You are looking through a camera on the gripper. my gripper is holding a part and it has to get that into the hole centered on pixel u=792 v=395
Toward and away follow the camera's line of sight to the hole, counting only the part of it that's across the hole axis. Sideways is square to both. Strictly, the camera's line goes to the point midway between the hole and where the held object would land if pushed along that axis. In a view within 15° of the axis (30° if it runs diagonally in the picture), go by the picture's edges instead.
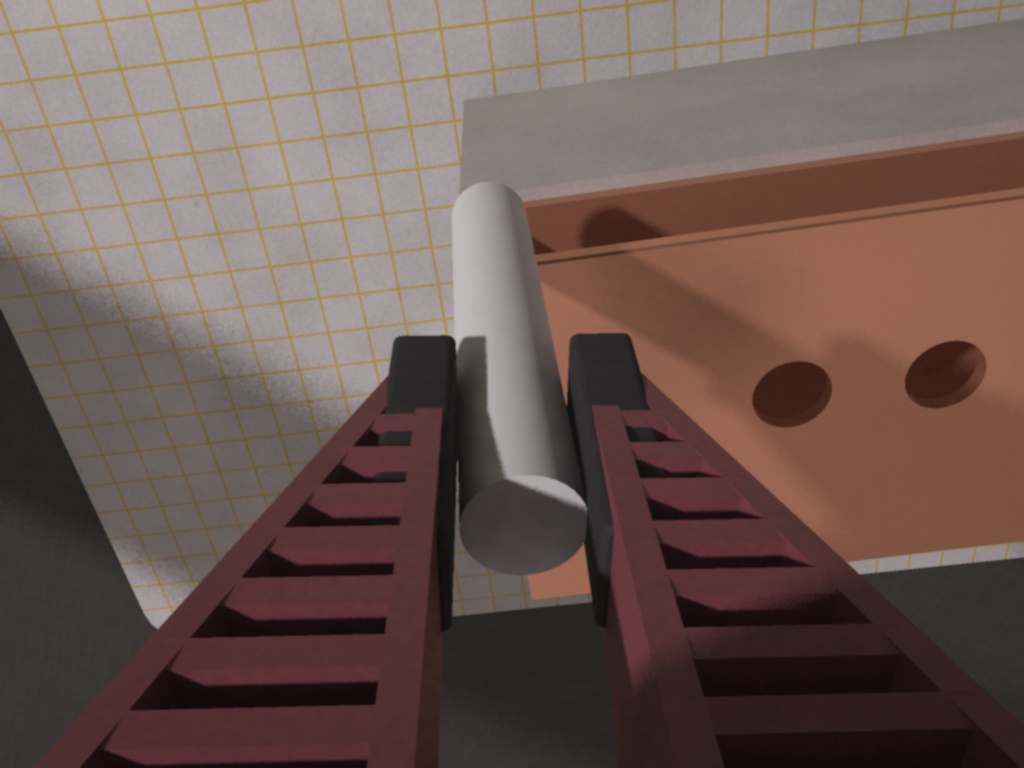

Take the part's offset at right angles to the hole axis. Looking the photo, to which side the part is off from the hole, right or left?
Left
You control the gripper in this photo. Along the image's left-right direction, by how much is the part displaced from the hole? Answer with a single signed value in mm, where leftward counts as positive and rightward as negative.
+35.1 mm
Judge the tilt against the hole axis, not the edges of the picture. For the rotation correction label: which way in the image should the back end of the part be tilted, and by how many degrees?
Left, 2.1°
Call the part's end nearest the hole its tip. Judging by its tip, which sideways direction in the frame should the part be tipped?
Right
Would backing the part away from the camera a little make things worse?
No
